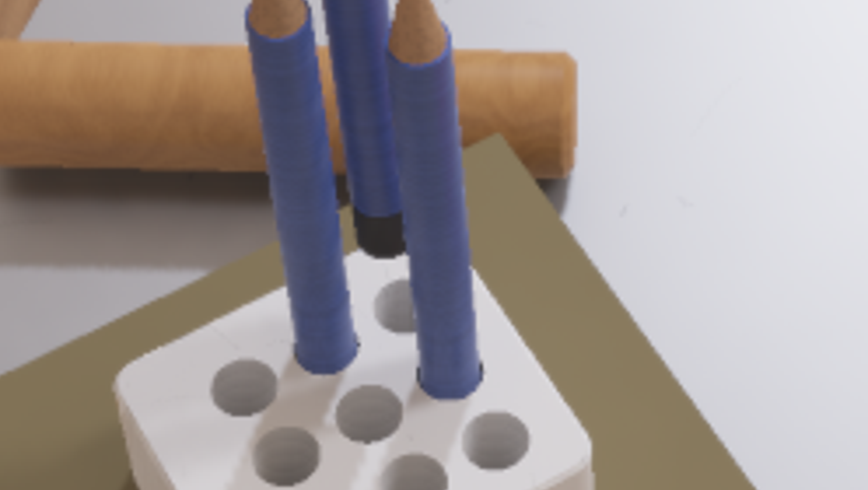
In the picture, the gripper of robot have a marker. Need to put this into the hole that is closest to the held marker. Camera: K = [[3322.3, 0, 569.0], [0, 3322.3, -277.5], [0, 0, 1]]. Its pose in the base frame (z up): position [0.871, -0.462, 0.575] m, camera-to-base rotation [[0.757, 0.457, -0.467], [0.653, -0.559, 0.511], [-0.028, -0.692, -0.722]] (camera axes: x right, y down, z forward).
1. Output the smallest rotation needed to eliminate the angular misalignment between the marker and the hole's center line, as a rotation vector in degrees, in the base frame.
[0, 1, 0]
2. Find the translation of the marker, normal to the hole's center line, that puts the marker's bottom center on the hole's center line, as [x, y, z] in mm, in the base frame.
[0.5, 2.3, 0.0]
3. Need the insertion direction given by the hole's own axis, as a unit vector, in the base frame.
[0.00, 0.00, -1.00]
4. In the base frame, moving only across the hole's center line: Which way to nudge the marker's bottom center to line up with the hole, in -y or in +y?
+y
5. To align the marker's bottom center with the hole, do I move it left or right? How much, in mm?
Right, 2.1 mm
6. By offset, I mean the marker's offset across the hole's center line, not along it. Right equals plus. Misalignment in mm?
-2.1 mm
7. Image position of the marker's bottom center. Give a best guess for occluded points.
(386, 237)
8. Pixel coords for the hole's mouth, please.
(406, 306)
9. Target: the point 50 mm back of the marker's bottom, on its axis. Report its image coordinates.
(363, 63)
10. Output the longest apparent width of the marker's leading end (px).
50 px
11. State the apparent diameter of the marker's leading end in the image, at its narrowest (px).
41 px
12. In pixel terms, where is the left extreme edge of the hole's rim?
(373, 310)
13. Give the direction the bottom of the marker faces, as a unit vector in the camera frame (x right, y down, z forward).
[0.04, 0.70, 0.71]
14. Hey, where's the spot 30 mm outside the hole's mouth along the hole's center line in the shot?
(395, 211)
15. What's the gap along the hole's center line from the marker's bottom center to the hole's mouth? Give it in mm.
24.0 mm
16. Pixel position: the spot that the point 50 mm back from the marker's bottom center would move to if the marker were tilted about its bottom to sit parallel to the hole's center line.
(366, 65)
